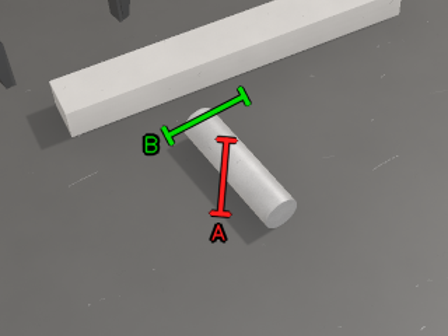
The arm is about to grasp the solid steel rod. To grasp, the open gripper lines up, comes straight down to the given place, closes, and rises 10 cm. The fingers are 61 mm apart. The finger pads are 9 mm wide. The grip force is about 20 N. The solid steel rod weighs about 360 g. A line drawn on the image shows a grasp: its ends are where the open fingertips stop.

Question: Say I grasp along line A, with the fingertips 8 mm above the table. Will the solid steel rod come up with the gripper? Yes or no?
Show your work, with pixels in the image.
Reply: Open fingertips: (220, 213) and (226, 139)
Way in: a finger hits the solid steel rod at (219, 125).
Answer: No
